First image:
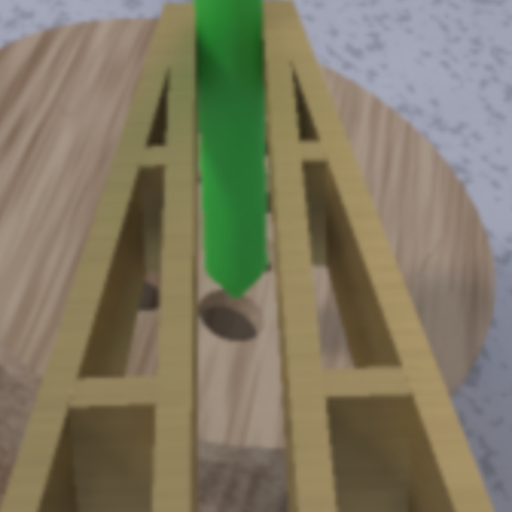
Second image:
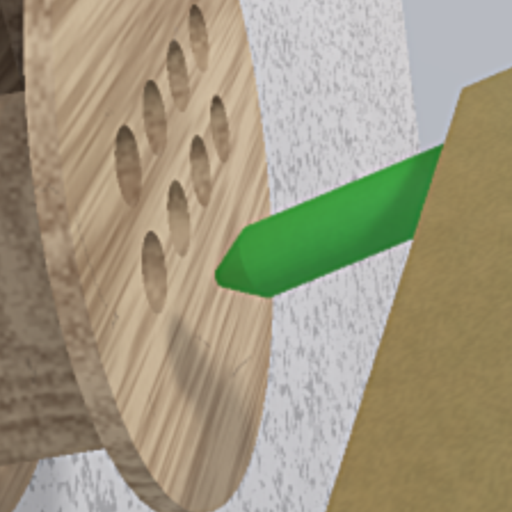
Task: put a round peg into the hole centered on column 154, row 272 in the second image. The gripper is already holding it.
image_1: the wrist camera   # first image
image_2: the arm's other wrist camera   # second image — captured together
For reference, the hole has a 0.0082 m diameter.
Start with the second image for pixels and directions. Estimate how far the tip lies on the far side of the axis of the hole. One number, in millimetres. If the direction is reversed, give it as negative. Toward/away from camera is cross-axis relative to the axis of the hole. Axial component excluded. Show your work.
The second image: tip at (219, 278), hole at (154, 272)
The first image: tip at (236, 292), hole at (231, 315)
Let g be the gap along the axis, d the offset away from the second image's camera, and s the offset downward in the second image
s ≈ 1.6 mm
In the second image it looks 6.1 mm out along the axis: 0.96 g + 0.29 d = 6.1
In the first image it looks 2.5 mm out along the axis: 0.74 g + 0.62 d - 0.27 s = 2.5
Solving: g = 7.7 mm, d = -4.5 mm
=> -4.5

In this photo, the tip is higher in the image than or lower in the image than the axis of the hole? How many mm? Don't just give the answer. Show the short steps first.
Tip at (219, 278), hole at (154, 272)
Gap along the axis ≈ 7.7 mm
Pushed straight in, it lands at (143, 290)
Its miss has a component of 16.9 px down in the image
Scale that way ≈ 10.4 px/mm
Offset = 16.9 / 10.4 = 1.6 mm
=> 1.6 mm lower

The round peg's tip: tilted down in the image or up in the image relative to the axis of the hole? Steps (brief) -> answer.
Tip at (219, 278)
20 mm back along its center line: (400, 202)
If it were straight, that would be at (418, 245)
The difference has a component of 44.6 px up in the image
At about 10.62 px/mm, that's 44.6 / 10.62 = 4.2 mm
Its tail end leans asin(4.2 / 20) = 12° that way, so its tip points down in the image
=> down

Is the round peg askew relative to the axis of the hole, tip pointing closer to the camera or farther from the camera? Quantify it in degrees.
9 degrees farther
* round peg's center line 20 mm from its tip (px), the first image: (232, 152)
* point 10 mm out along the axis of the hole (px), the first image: (251, 251)
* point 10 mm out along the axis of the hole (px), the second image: (251, 255)
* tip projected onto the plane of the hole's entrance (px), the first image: (220, 341)

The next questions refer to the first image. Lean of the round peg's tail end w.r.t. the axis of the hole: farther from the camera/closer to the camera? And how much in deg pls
4 degrees closer
